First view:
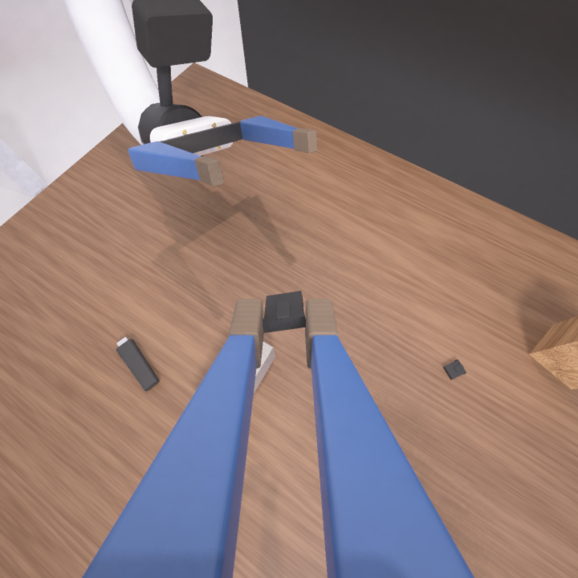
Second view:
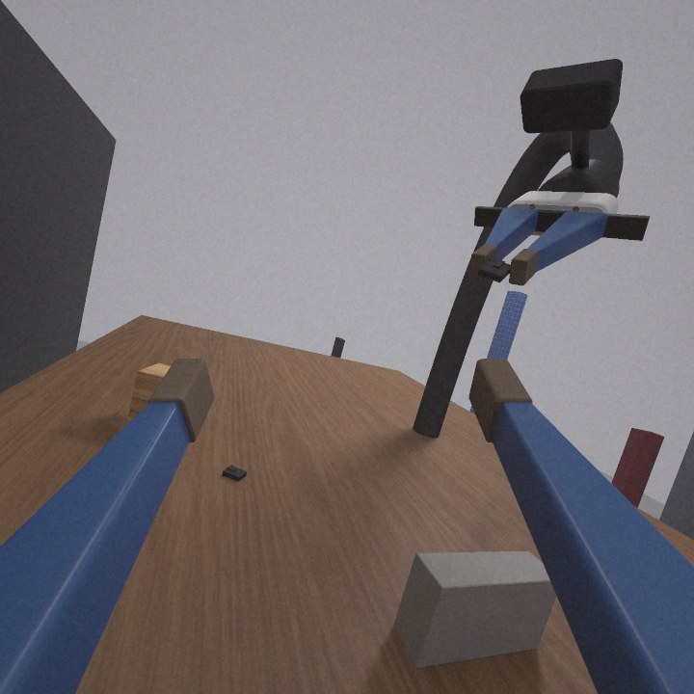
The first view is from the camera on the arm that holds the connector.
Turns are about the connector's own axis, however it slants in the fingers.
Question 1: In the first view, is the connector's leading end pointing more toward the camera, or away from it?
Away
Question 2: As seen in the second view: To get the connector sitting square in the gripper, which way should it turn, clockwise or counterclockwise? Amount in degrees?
Counterclockwise, 10°
